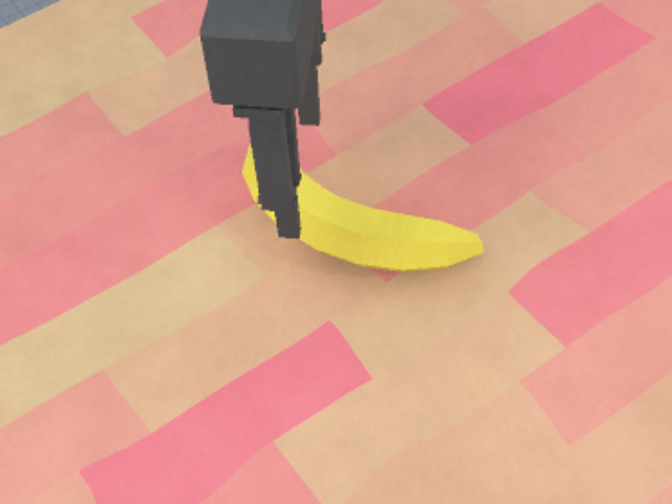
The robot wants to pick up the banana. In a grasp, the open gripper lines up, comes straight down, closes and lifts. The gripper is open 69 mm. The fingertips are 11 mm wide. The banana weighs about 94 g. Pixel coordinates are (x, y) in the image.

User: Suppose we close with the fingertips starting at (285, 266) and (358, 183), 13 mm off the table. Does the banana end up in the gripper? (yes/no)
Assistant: yes
